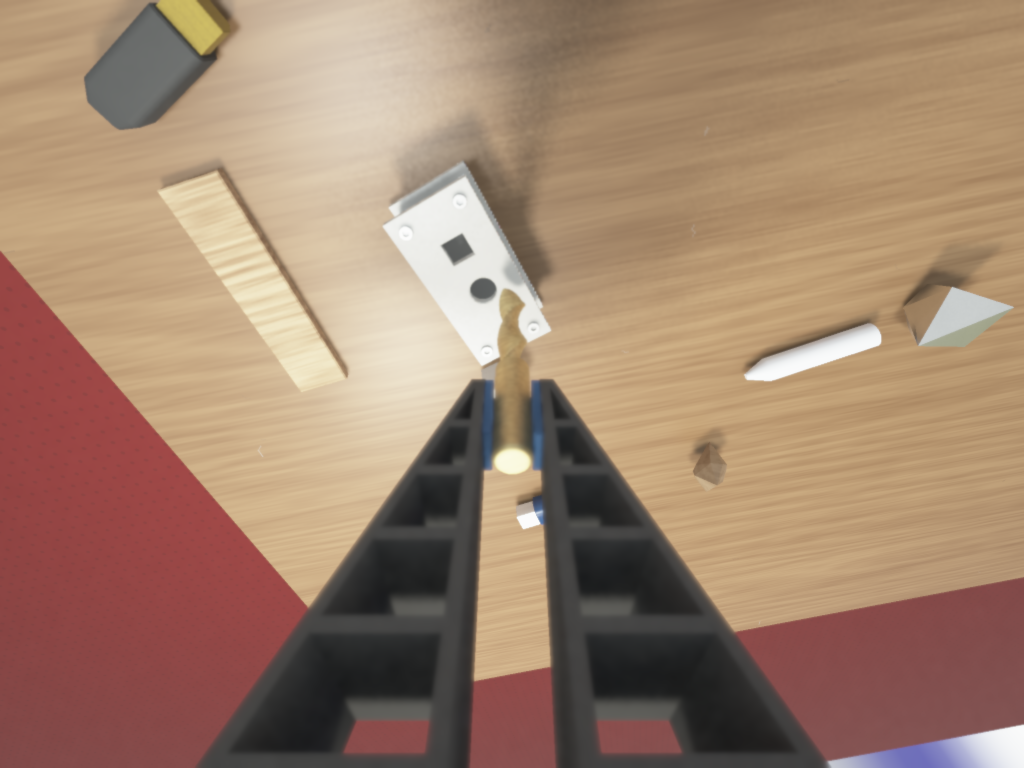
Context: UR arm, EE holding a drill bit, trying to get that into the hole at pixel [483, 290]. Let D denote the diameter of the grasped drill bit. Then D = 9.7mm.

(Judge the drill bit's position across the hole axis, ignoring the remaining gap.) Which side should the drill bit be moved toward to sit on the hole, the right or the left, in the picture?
left
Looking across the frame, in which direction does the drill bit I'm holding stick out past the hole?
To the right.
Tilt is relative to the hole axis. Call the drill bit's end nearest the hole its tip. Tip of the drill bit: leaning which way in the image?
Right
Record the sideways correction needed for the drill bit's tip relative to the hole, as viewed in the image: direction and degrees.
Left, 6°
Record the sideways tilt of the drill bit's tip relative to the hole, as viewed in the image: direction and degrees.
Right, 6°
